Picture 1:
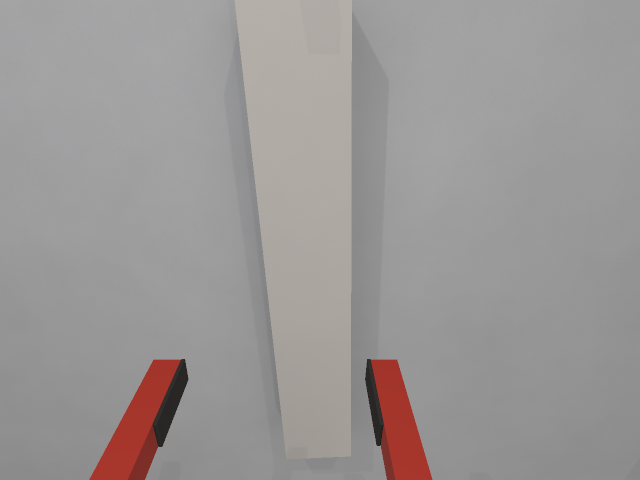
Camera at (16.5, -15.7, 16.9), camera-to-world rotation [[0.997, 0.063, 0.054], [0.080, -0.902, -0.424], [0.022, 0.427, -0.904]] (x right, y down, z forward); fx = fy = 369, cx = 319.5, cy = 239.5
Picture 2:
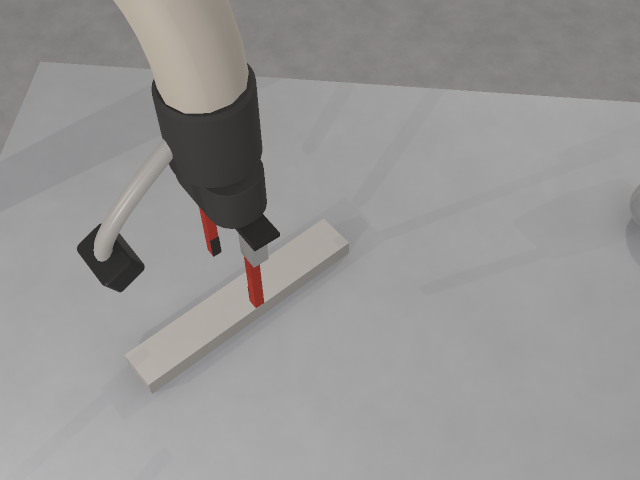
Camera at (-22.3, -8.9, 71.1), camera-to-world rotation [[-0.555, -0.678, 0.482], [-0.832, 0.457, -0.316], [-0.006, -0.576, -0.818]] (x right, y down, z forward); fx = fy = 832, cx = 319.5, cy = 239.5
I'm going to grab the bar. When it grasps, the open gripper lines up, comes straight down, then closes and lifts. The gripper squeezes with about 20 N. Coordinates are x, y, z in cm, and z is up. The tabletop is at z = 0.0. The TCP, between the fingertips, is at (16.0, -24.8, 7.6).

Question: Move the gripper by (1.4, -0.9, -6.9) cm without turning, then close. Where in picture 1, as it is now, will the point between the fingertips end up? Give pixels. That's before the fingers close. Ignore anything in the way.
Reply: (315, 283)

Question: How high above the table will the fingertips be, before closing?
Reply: 0.7 cm

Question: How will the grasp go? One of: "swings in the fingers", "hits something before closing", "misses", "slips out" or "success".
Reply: success
